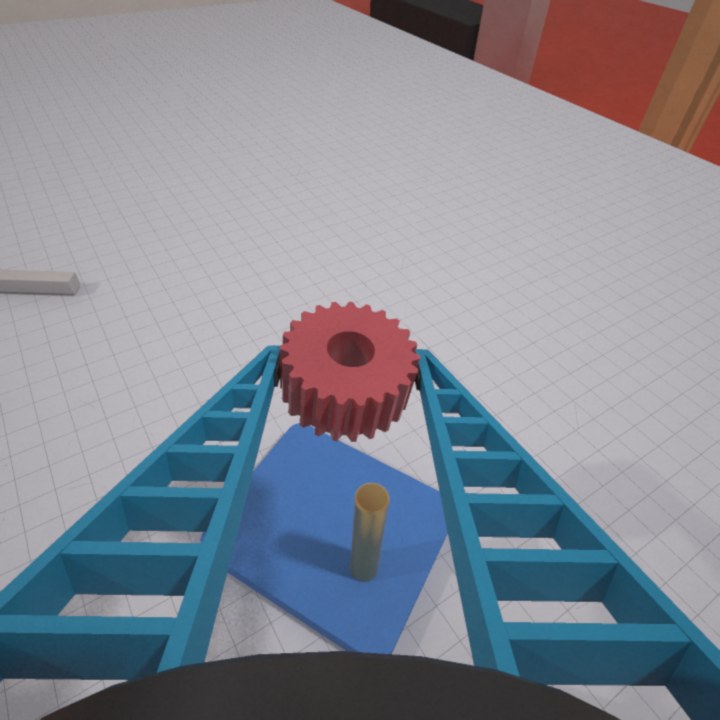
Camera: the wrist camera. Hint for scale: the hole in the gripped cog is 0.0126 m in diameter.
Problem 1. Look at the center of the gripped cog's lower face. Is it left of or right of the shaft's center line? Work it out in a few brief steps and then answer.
Leading end at (344, 387), shaft at (372, 497)
Gap along the axis ≈ 41.6 mm
Pushed straight on, it lands at (342, 465)
Its miss has a component of 31.4 px left
Scale that way ≈ 2.97 px/mm
Offset = 31.4 / 2.97 = 10.6 mm
Final answer: left
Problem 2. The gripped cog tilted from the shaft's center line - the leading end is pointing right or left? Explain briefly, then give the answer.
Leading end at (344, 387)
10 mm back along its center line: (348, 364)
If it were straight, that would be at (345, 363)
The difference has a component of 3.1 px right
At about 3.72 px/mm, that's 3.1 / 3.72 = 0.8 mm
Its top leans asin(0.8 / 10) = 5° that way, so its leading end points left
Final answer: left
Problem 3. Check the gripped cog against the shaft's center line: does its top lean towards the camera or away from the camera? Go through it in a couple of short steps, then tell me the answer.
If it were straight, the gripped cog would be seen about 40° from end-on
It's seen about 39° from end-on
Its top leans 40 - 39 = 1° towards the camera, so its leading end points away from the camera
Final answer: towards
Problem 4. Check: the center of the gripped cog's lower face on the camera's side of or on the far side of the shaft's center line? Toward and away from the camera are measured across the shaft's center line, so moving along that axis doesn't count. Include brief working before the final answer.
Leading end at (344, 387), shaft at (372, 497)
Gap along the axis ≈ 41.6 mm
Pushed straight on, it lands at (342, 465)
Its miss has a component of 29.4 px away from the camera
Scale that way ≈ 2.65 px/mm
Offset = 29.4 / 2.65 = 11.1 mm
Final answer: far side
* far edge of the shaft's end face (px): (372, 483)
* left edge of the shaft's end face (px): (357, 496)
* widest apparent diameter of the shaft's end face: 30 px
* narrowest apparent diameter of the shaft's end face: 27 px
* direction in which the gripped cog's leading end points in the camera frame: [-0.12, 0.66, 0.74]
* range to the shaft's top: 17.0 cm
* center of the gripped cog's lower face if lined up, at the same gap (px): (381, 421)
